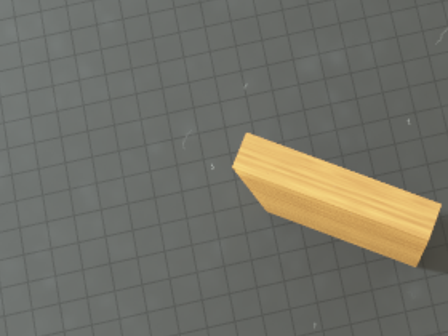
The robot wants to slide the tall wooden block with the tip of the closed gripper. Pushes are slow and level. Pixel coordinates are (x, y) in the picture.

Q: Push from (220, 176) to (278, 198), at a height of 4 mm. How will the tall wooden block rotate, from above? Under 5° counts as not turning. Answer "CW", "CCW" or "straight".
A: straight
